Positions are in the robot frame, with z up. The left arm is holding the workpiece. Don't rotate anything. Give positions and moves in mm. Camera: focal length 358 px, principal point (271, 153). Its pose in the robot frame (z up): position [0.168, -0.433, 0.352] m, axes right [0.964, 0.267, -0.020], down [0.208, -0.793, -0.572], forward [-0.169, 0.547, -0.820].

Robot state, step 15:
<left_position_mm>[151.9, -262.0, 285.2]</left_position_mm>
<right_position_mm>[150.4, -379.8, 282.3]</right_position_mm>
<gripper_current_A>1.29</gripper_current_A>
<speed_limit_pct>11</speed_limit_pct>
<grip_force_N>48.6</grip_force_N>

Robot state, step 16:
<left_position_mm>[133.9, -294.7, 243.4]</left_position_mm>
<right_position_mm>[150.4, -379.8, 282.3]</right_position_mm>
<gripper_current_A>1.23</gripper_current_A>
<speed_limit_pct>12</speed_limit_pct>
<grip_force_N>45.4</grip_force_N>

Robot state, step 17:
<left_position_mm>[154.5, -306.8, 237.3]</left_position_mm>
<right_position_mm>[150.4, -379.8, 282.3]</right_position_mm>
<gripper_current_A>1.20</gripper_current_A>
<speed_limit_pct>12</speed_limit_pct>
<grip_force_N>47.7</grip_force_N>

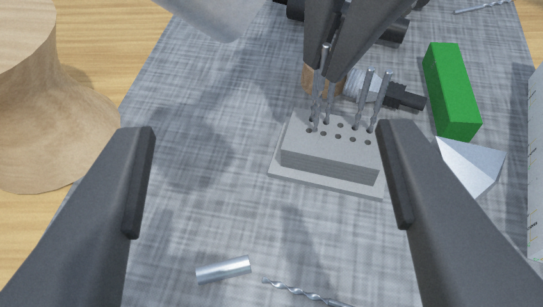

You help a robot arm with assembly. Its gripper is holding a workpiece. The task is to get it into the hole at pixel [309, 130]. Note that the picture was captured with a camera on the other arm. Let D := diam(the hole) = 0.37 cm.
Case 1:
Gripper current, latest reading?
1.20 A

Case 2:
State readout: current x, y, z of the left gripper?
[154.5, -306.8, 237.3]

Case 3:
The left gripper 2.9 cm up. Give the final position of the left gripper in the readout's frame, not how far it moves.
[154.5, -306.8, 266.3]
